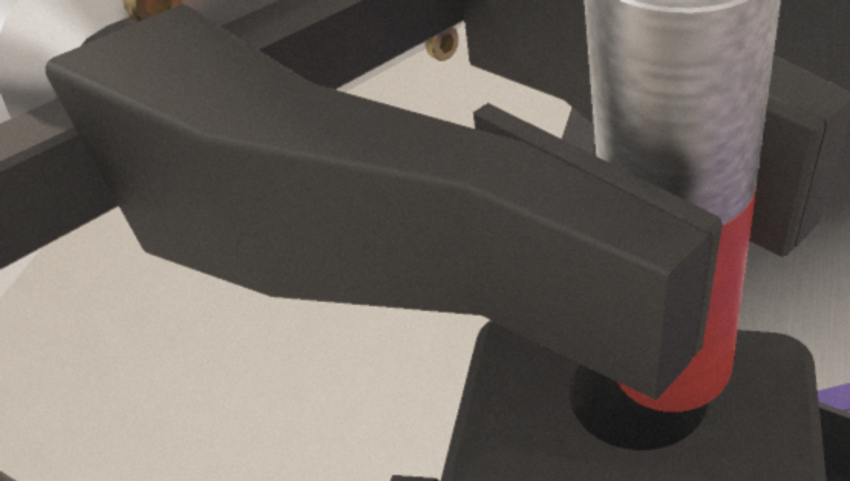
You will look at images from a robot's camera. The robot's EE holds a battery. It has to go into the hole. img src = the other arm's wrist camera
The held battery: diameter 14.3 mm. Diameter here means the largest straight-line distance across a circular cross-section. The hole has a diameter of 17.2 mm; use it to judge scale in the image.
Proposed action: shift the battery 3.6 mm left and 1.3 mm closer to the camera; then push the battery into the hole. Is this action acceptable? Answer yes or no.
No. Tilt the battery's tail end 3° right and 5° farther from the camera, pivoting on its tip. Then make that move, and guide it straight in.
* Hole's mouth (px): [639, 392]
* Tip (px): [672, 362]
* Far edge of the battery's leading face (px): [675, 315]
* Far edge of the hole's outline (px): [645, 340]
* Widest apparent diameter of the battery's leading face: 120 px
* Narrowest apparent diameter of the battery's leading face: 97 px
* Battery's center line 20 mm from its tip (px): [675, 246]
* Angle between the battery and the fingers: 90°
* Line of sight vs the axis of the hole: 38°
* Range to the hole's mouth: 10.2 cm
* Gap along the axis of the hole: 4.7 mm
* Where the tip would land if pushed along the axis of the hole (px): [669, 387]
